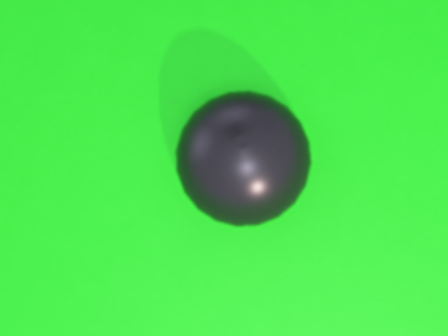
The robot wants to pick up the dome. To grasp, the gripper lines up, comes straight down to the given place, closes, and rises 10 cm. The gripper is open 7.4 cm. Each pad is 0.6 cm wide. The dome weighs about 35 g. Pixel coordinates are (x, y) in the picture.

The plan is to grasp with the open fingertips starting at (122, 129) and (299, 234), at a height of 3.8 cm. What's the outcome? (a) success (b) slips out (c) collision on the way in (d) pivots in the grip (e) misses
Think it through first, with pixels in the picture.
Way in: clear.
Between the pads: nothing. They close 1.3 cm short of it.
Answer: e
